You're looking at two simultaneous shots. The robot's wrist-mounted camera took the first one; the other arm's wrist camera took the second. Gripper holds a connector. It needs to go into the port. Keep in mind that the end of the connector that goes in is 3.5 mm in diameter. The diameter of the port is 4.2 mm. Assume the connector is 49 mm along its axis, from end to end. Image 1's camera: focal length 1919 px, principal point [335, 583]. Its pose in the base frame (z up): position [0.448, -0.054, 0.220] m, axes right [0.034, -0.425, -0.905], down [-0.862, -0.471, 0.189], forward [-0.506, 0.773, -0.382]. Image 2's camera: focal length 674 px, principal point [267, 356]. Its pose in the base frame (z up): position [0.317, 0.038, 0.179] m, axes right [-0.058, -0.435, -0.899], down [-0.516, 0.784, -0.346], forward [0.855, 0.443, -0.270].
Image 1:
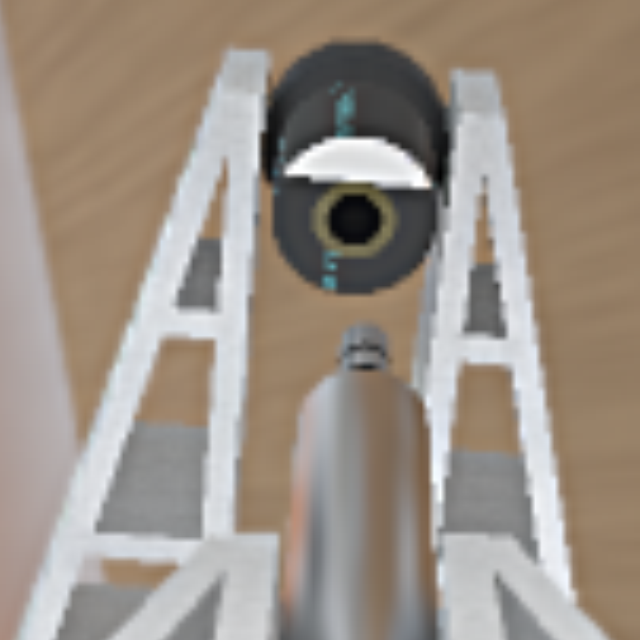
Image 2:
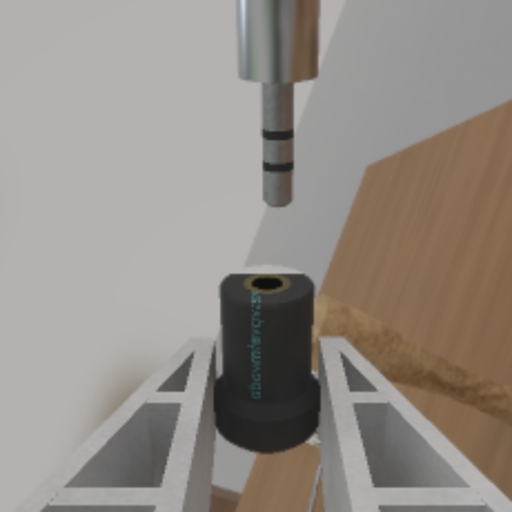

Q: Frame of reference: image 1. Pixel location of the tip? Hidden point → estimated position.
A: [365, 342]

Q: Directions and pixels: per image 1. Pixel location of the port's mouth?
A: [354, 219]

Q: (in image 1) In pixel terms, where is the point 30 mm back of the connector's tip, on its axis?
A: [361, 549]

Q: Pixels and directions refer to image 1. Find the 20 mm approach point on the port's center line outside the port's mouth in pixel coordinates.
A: [353, 323]

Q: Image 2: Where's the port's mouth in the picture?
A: [267, 283]

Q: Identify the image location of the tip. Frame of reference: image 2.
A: [277, 204]

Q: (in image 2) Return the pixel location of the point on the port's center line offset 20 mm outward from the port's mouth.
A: [267, 127]

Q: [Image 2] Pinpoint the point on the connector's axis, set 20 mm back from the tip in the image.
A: [278, 12]

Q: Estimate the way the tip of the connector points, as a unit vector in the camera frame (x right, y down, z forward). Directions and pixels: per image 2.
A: [0.01, 0.85, 0.52]

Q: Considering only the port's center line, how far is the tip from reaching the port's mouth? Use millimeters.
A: 12.4 mm

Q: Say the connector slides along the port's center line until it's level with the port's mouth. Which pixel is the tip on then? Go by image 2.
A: [277, 299]

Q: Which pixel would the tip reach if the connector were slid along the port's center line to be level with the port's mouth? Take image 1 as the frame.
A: [365, 277]

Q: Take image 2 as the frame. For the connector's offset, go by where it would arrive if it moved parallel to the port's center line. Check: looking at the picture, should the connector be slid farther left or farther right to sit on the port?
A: Farther left

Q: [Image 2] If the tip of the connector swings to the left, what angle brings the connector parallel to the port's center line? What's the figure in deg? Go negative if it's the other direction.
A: 0.5

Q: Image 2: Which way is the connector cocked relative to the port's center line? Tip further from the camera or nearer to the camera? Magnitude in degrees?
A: further, 0.1°

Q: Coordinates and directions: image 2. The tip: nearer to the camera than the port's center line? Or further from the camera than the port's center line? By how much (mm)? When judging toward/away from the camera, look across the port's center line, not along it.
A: nearer, 4.6 mm

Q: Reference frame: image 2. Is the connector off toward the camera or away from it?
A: toward
